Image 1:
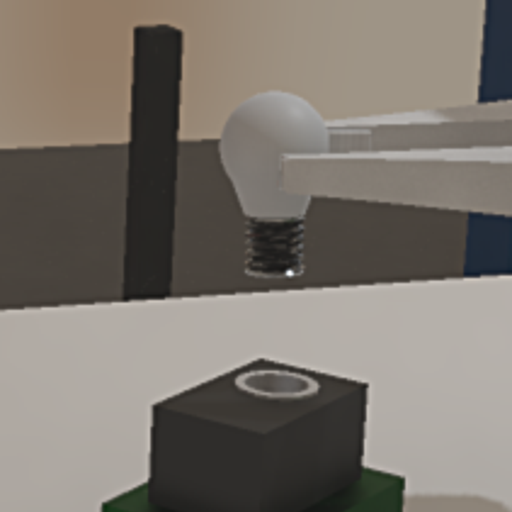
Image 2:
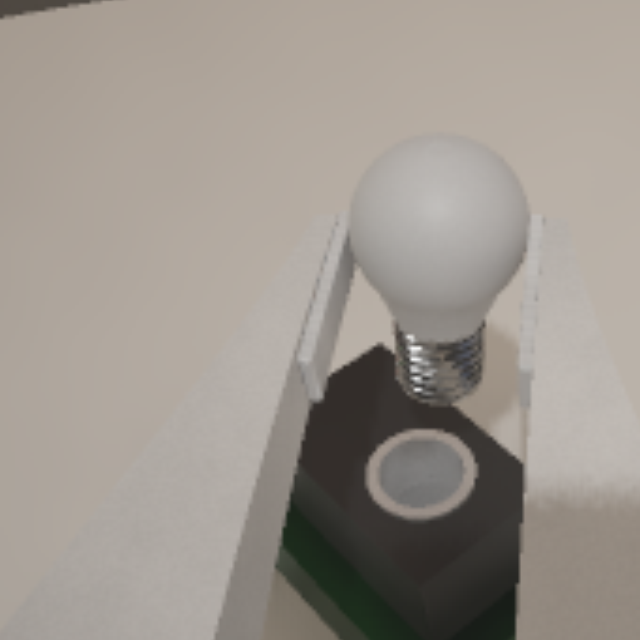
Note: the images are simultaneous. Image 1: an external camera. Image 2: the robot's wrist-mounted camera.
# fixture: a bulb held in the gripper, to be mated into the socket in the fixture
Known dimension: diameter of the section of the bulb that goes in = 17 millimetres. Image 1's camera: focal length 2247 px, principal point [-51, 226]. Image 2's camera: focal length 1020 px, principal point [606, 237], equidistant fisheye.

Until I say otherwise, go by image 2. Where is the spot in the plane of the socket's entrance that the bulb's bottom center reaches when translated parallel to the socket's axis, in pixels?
[453, 470]
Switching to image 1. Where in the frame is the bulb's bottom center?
[274, 272]
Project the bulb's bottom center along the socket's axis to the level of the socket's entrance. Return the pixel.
[268, 376]
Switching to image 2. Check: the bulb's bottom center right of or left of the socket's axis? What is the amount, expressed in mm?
Right, 6.8 mm
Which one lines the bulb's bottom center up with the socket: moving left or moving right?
Left
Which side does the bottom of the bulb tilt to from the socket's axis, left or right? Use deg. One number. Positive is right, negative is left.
-5
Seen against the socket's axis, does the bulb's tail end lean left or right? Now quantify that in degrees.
Right, 5 degrees
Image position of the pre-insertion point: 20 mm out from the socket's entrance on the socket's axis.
[410, 412]
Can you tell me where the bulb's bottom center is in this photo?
[439, 374]
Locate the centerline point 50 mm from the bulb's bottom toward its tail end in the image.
[439, 154]
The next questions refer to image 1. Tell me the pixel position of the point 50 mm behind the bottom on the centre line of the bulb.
[274, 96]
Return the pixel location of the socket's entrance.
[276, 383]
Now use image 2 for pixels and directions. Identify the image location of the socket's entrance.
[420, 471]
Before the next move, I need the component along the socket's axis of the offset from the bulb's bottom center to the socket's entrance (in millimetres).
30.8 mm
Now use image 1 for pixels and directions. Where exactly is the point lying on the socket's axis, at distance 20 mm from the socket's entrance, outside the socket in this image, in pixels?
[280, 315]
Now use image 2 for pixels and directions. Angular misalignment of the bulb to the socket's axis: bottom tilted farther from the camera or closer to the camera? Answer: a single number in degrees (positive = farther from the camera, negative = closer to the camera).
-1
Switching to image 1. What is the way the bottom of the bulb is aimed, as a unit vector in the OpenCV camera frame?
[0.03, 0.98, 0.17]
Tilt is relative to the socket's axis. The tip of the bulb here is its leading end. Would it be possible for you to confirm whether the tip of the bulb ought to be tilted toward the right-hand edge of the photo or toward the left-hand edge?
It ought to be tilted toward the left-hand edge.
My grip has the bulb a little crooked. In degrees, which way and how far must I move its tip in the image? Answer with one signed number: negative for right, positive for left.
3°
